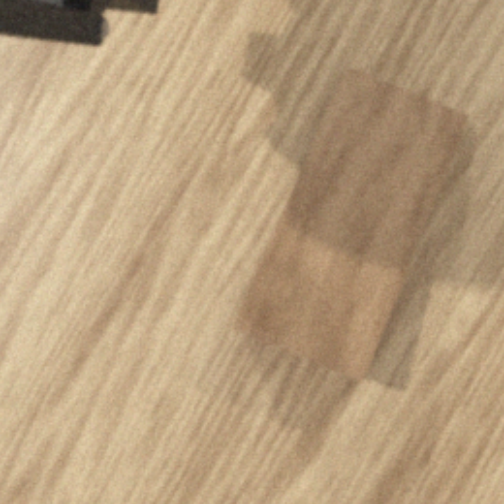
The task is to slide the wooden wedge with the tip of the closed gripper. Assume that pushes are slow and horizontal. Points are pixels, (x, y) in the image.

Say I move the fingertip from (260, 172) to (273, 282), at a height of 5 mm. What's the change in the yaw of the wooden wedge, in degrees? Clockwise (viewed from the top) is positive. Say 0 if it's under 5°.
-14
